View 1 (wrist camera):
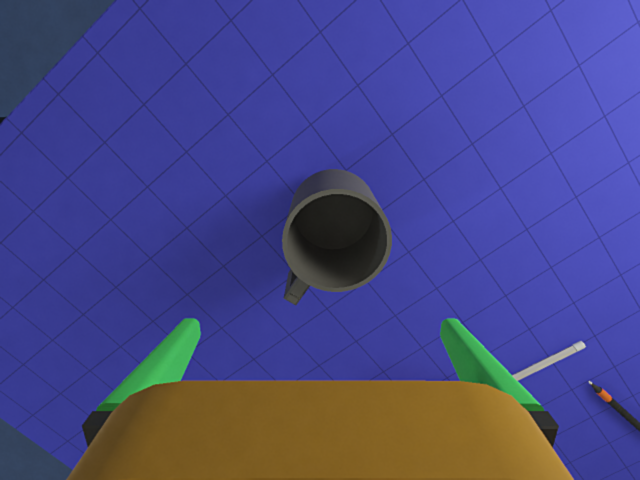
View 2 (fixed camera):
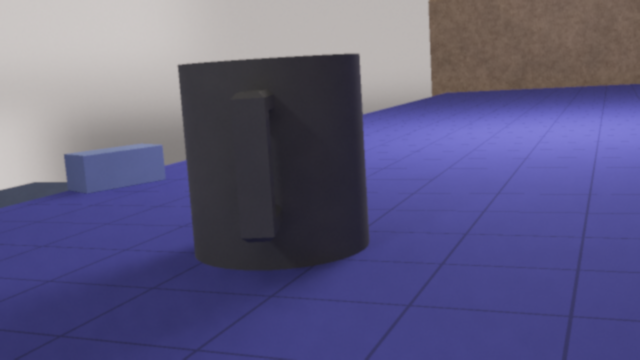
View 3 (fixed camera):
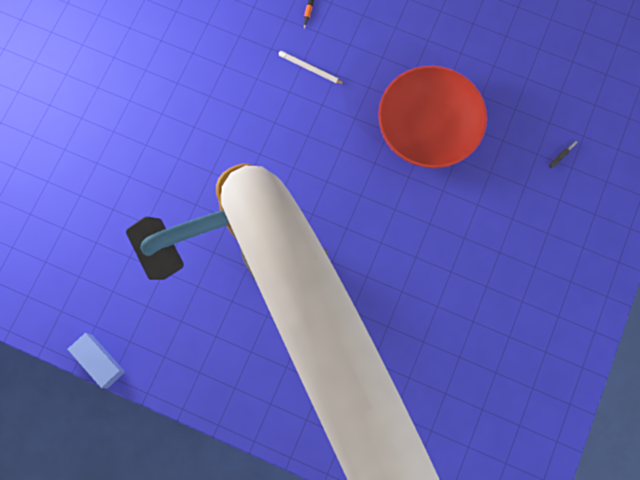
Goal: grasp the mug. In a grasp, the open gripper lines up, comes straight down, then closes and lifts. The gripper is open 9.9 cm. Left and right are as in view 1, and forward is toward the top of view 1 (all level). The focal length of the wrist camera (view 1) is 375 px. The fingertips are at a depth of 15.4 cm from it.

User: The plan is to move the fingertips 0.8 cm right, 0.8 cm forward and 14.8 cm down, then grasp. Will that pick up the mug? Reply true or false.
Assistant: true
